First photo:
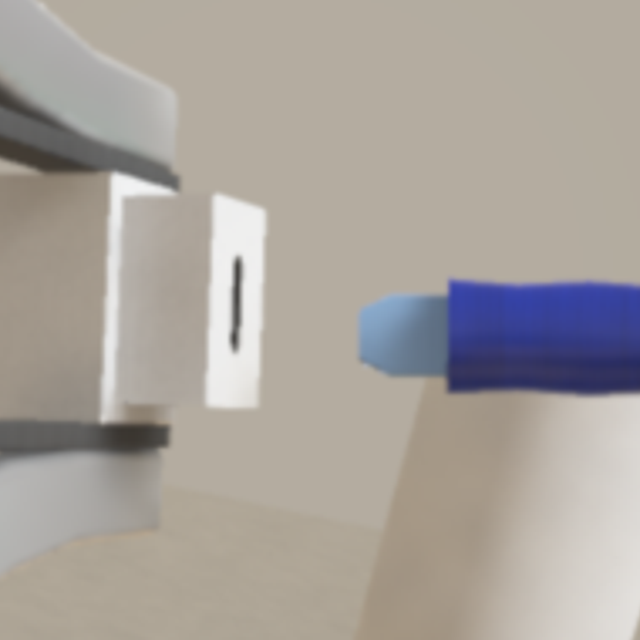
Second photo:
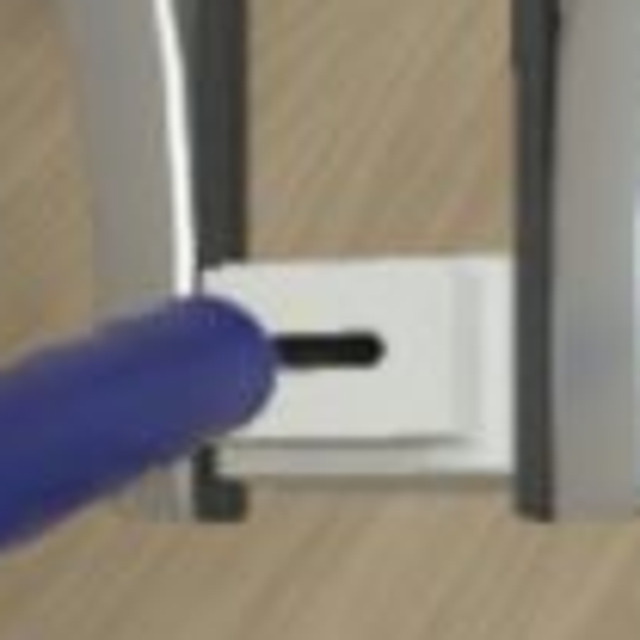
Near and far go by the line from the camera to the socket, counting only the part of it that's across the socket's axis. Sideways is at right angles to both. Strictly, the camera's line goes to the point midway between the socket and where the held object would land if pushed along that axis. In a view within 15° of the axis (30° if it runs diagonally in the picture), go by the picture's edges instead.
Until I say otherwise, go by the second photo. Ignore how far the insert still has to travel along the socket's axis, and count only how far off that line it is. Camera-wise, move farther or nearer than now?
Nearer
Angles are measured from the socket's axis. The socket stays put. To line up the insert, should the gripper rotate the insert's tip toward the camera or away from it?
Rotate the tip 7° toward the camera.
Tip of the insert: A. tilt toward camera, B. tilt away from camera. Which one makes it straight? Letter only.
A
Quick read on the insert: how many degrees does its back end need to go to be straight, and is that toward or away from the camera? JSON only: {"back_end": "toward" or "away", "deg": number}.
{"back_end": "away", "deg": 7}
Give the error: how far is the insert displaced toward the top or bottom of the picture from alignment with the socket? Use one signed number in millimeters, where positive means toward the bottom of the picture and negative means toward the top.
+1.7 mm
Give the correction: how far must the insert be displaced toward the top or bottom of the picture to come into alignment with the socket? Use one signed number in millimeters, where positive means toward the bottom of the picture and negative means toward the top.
-1.7 mm
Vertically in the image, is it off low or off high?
Low
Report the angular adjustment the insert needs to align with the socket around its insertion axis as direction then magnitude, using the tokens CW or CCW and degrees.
CCW 13
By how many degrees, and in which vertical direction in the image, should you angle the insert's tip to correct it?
14° down
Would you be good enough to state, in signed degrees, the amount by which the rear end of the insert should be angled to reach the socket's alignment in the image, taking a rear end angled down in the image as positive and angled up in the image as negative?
-14°
